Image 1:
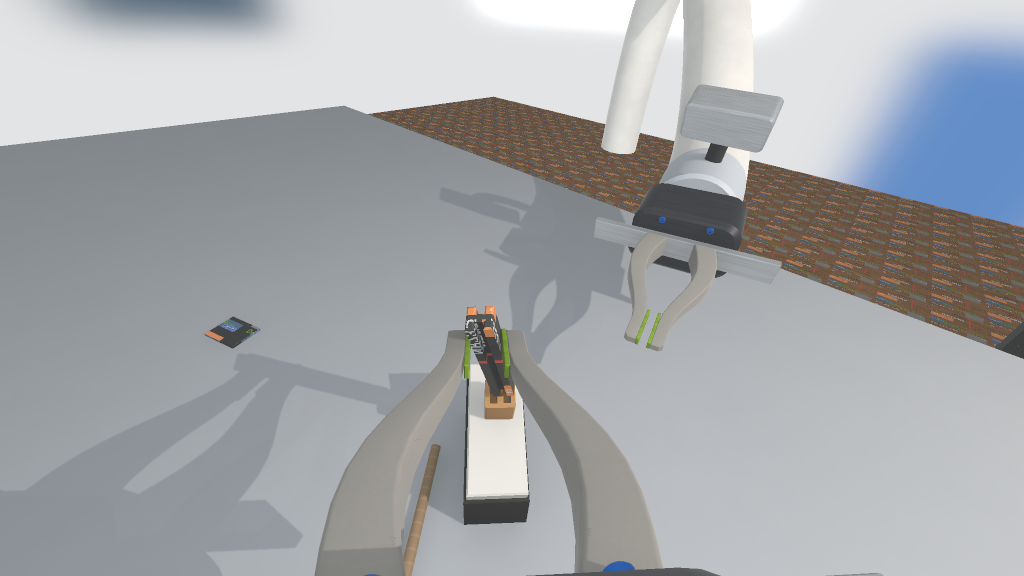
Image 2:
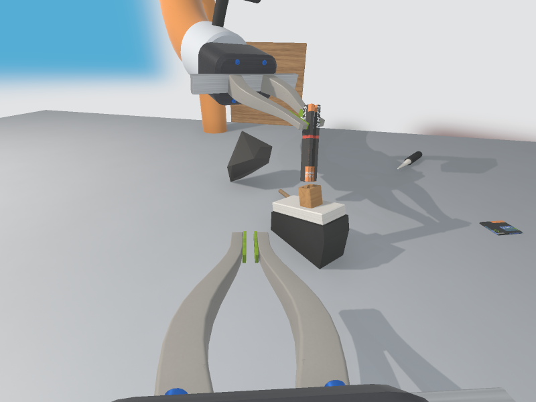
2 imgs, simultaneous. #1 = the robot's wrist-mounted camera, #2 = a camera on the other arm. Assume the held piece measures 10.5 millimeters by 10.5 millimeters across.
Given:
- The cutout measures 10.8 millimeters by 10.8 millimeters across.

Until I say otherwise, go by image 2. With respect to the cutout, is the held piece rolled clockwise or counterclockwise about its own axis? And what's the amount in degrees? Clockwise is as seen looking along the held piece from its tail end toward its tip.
4 deg clockwise
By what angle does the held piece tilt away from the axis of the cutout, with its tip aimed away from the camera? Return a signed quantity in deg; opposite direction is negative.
-7
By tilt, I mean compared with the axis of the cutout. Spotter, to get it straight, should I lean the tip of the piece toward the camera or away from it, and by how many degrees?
Away from the camera, 7°
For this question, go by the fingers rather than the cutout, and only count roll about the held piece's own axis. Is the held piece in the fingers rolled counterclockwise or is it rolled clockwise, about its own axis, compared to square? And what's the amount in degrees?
4 deg clockwise
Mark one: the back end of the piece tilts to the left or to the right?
right
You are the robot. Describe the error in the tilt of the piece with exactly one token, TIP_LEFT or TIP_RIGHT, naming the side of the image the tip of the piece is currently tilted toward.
TIP_LEFT
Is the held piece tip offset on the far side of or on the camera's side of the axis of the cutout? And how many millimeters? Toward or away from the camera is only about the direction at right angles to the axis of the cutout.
2.1 mm to the camera's side
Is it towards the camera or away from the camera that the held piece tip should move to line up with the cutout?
away
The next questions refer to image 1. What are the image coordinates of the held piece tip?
(504, 386)
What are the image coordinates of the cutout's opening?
(500, 392)
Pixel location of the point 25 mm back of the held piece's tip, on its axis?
(496, 365)
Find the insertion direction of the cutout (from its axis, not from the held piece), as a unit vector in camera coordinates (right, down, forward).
[-0.07, 0.60, 0.80]
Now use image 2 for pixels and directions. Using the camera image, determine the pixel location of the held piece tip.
(308, 181)
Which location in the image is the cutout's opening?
(309, 186)
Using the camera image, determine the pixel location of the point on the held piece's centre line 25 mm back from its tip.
(309, 153)
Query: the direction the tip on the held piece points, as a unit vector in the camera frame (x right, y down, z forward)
[-0.02, 0.98, 0.18]
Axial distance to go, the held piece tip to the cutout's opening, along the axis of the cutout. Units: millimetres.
5.4 mm
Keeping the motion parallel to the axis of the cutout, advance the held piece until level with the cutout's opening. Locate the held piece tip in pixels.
(308, 187)
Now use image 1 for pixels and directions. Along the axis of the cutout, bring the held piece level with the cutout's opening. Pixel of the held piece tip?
(503, 390)
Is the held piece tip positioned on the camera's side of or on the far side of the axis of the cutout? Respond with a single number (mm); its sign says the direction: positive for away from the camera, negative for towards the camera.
+1.5
